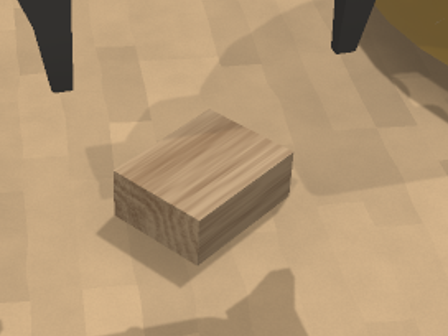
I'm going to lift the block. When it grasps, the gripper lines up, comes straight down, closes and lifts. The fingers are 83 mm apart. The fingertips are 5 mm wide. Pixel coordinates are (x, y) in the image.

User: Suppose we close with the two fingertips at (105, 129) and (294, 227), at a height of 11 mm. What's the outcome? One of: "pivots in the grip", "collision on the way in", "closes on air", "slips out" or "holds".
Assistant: holds
